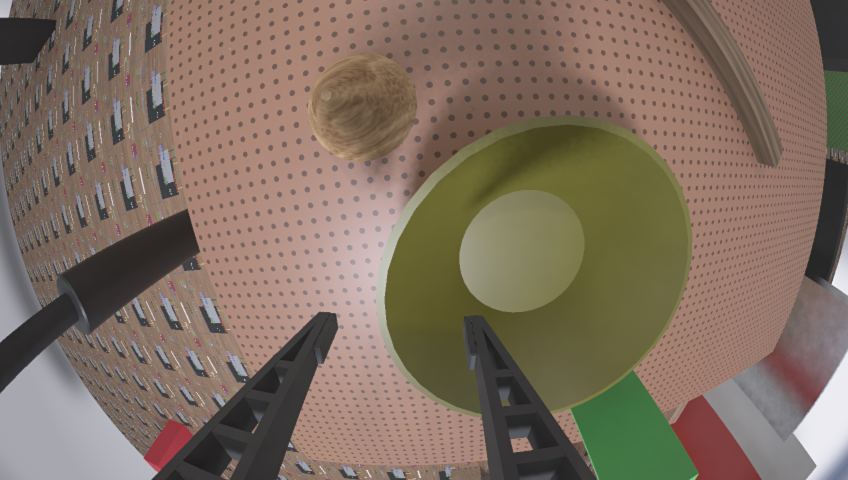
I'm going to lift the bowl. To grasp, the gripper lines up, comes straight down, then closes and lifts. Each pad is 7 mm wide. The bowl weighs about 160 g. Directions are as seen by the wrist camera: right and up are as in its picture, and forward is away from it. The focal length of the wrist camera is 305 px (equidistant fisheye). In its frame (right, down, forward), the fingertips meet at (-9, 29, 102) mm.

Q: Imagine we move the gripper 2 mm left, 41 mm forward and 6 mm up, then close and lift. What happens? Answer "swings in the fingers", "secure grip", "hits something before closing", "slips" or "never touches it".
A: swings in the fingers

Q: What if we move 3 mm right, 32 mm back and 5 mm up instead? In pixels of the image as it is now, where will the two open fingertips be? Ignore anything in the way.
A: (313, 333) and (493, 337)

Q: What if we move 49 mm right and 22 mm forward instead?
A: (467, 308) and (563, 304)

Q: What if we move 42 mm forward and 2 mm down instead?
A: (361, 301) and (452, 302)

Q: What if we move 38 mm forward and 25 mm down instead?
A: (361, 349) and (451, 352)

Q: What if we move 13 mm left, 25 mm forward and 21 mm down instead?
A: (328, 349) and (425, 354)

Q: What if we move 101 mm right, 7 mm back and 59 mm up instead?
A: (613, 157) and (687, 169)

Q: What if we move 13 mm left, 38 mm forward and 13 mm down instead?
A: (334, 325) and (424, 329)
